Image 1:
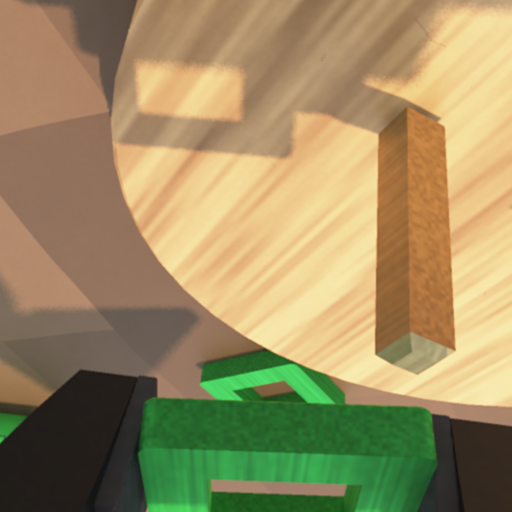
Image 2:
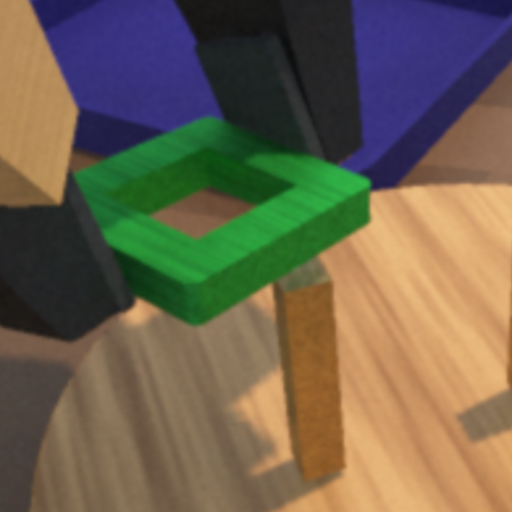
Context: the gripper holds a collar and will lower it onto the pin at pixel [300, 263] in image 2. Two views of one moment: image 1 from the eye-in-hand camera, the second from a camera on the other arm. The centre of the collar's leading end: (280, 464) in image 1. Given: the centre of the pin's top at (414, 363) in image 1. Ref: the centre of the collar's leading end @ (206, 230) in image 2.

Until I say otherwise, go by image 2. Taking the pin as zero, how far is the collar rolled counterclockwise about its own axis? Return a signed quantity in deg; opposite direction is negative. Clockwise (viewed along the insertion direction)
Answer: 29
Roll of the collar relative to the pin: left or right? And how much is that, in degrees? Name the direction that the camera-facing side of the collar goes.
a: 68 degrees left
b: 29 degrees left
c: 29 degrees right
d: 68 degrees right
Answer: c
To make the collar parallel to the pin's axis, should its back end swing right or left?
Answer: left
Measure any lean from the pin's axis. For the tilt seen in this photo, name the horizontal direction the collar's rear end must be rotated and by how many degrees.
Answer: Left, 2°
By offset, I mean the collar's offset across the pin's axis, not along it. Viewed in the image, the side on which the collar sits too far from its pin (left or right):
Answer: Left
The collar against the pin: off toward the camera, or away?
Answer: toward the camera
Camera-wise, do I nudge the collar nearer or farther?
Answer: farther
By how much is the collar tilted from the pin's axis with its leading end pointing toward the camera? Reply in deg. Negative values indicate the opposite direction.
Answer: 4
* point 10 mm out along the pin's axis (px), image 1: (416, 449)
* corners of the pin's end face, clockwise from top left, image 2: (282, 259), (309, 252), (317, 268), (290, 275)
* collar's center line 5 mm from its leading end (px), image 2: (201, 190)
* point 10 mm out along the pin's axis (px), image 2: (293, 197)
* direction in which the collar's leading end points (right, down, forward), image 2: [-0.06, 0.86, 0.52]
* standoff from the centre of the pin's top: 13.1 mm
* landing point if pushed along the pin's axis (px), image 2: (220, 321)
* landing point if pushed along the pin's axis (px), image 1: (290, 353)
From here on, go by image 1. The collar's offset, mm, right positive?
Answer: -13.5 mm
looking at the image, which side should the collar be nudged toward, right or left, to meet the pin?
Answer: right
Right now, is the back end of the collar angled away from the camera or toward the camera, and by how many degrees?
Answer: Toward the camera, 2 degrees
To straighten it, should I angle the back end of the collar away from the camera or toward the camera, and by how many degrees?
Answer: Away from the camera, 2 degrees
